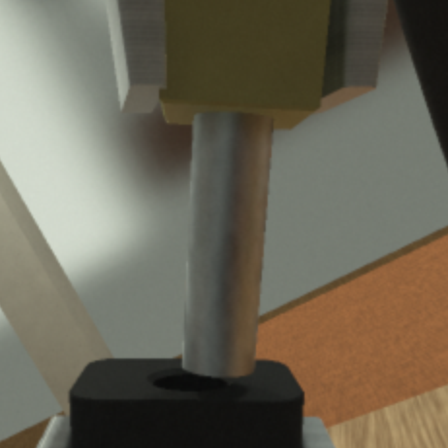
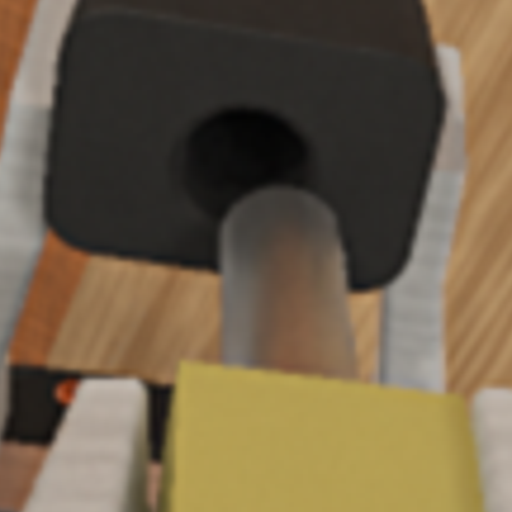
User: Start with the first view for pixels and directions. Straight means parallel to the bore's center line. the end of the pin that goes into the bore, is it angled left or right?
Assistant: left
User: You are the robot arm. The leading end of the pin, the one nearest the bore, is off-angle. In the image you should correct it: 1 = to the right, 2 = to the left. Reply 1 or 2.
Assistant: 1
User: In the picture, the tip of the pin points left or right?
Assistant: left
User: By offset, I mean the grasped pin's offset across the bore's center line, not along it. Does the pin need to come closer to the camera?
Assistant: No.
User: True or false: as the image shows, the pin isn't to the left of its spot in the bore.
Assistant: True
